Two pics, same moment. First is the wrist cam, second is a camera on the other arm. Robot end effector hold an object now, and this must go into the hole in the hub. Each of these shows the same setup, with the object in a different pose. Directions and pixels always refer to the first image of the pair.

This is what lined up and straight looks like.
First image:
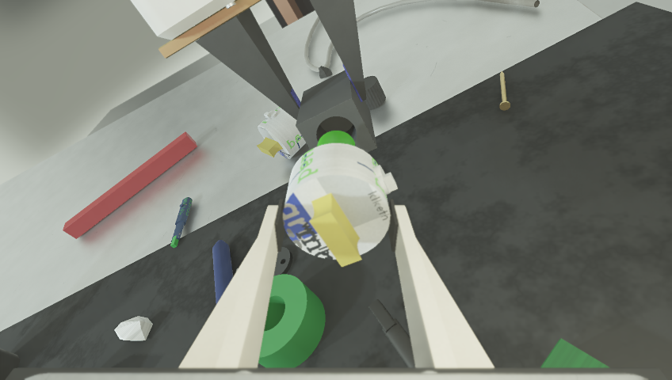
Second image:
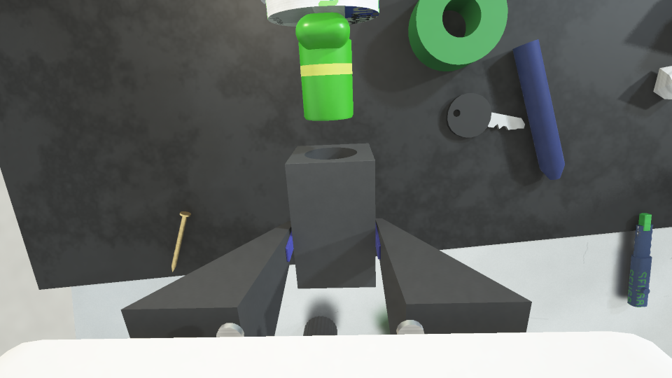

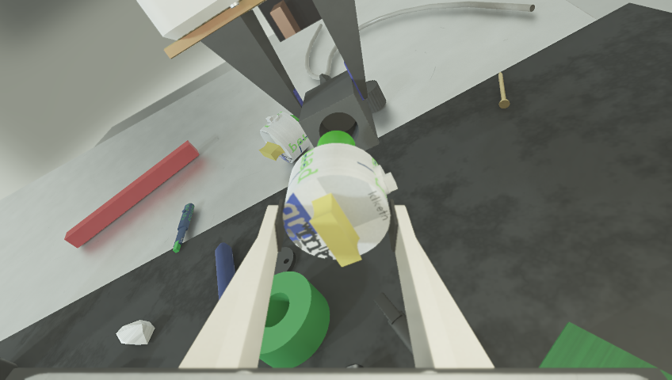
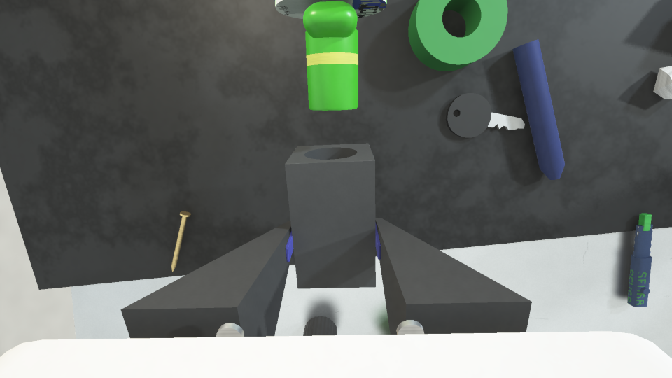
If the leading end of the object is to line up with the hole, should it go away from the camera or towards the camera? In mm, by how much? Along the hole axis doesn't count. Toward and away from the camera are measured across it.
Towards, 1.4 mm

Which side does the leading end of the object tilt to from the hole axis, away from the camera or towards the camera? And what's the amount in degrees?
Towards, 2°

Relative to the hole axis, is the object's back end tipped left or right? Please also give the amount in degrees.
0°

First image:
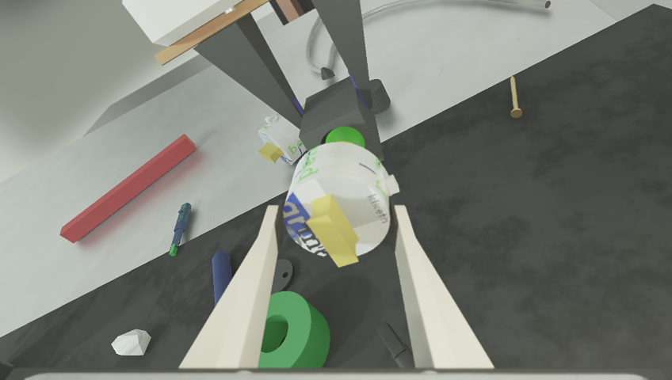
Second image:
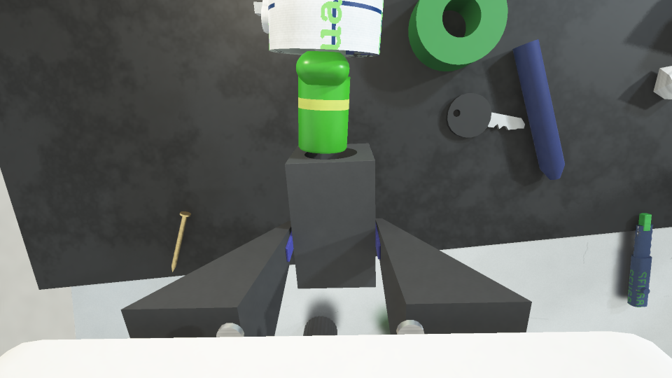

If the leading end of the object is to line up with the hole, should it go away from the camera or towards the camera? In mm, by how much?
Away, 3.2 mm

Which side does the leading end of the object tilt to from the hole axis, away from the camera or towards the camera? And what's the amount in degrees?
Towards, 2°

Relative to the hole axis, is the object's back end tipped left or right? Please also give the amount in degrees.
Left, 5°
